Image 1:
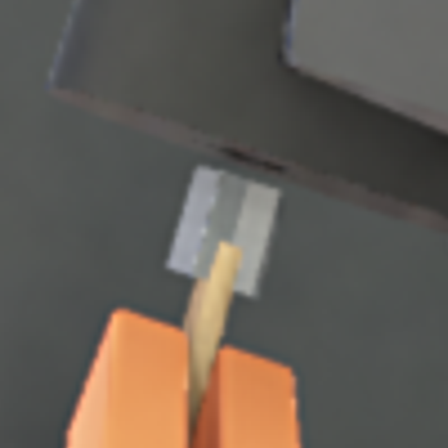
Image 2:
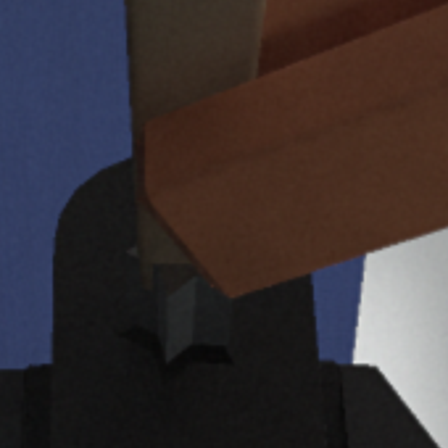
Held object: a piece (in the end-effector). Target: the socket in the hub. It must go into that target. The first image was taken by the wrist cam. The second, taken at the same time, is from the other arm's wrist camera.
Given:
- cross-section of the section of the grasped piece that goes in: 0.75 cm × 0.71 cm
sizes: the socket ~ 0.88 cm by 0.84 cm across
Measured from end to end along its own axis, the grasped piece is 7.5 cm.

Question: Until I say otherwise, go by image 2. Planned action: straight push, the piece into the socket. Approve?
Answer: Yes. It's lined up and straight, so slide it straight in.
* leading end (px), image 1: (244, 180)
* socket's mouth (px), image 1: (250, 159)
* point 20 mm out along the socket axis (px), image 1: (175, 422)
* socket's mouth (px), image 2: (181, 333)
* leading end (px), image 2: (181, 320)
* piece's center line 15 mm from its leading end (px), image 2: (187, 181)
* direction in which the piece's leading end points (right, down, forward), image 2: [0.02, 0.46, 0.89]
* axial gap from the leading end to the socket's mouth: 1.7 mm
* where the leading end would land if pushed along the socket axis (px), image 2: (181, 333)
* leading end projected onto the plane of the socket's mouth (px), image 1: (250, 159)
